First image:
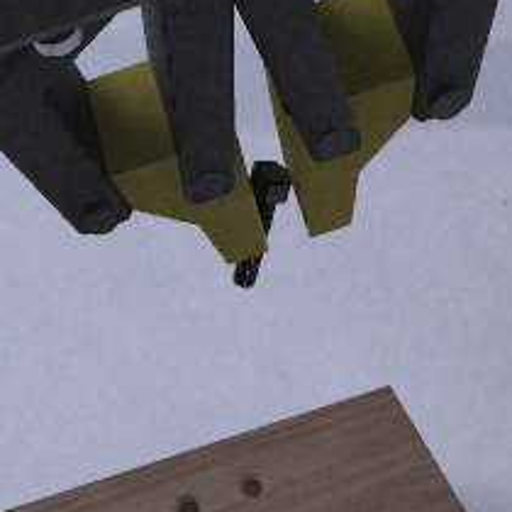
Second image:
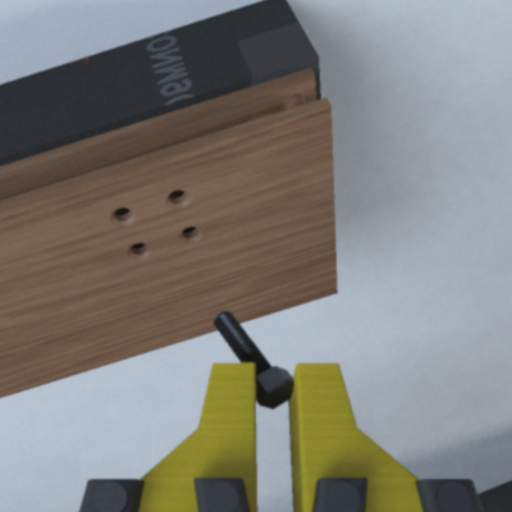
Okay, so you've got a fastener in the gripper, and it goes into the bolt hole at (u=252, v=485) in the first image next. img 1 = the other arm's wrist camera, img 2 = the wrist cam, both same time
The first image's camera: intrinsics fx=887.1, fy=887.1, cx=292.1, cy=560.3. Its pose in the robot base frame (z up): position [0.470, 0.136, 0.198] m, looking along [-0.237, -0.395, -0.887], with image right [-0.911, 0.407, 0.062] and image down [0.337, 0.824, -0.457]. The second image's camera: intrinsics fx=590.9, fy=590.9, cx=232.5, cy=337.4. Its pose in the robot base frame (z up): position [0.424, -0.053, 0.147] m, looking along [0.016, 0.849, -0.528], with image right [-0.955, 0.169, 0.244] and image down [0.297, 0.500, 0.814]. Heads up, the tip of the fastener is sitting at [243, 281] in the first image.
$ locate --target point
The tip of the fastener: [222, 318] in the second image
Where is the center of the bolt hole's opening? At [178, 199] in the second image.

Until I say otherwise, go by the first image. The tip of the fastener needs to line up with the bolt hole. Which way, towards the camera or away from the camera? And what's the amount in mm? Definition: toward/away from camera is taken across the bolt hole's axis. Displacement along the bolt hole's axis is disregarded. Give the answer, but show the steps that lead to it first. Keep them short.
The first image: tip at [243, 281], bolt hole at [252, 485]
The second image: tip at [222, 318], bolt hole at [178, 199]
Let g be the gap along the axis, d the offset away from the first image's camera, and s the offset to the right in the first image
s ≈ -2.8 mm
In the first image it looks 33.8 mm out along the axis: 0.53 g + 0.85 d + 0.01 s = 33.8
In the second image it looks 22.1 mm out along the axis: 0.7 g - 0.67 d + 0.26 s = 22.1
Solving: g = 44.3 mm, d = 12.2 mm
Final answer: towards, 12.2 mm
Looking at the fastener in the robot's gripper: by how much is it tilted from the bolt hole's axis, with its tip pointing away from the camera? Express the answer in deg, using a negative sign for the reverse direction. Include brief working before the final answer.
If it were straight, the fastener would be seen about 45° from end-on
It's seen about 57° from end-on
Its back end leans 57 - 45 = 12° away from the camera, so its tip points towards the camera
Final answer: -12
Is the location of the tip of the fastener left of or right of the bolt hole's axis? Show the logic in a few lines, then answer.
Tip at [243, 281], bolt hole at [252, 485]
Gap along the axis ≈ 44.5 mm
Pushed straight in, it lands at [240, 436]
Its miss has a component of 13.5 px left
Scale that way ≈ 4.81 px/mm
Offset = 13.5 / 4.81 = 2.8 mm
Final answer: left
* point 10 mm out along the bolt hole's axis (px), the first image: [253, 458]
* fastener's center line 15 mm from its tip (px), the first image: [265, 199]
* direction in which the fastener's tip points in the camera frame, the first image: [-0.27, 0.61, 0.75]
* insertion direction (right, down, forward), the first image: [-0.06, 0.46, 0.89]
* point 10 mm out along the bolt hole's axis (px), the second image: [186, 230]
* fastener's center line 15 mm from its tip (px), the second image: [264, 375]
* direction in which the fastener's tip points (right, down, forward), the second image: [-0.48, -0.65, 0.59]
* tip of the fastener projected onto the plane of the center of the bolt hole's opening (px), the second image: [175, 157]
